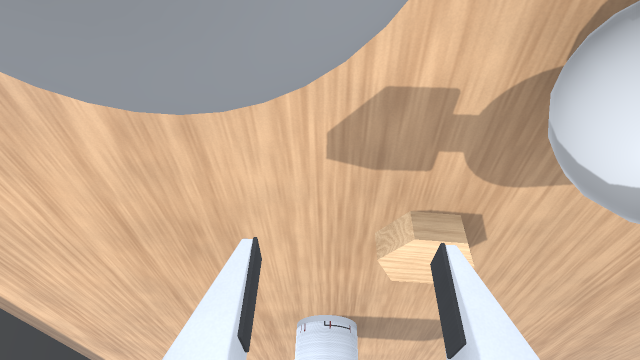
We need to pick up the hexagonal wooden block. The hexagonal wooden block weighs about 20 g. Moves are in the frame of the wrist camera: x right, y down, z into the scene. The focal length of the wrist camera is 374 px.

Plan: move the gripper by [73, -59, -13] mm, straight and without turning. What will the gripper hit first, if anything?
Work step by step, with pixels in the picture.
Path of the gripper's tip: [347, 250] to [574, 77]
Height above the table: 48 mm to 9 mm
After 40 mm, a finger hits the ball at [586, 195].
Answer: The ball

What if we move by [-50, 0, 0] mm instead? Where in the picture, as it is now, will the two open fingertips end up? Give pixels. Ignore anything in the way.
[122, 248] and [297, 253]

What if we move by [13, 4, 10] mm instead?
[296, 253] and [459, 258]
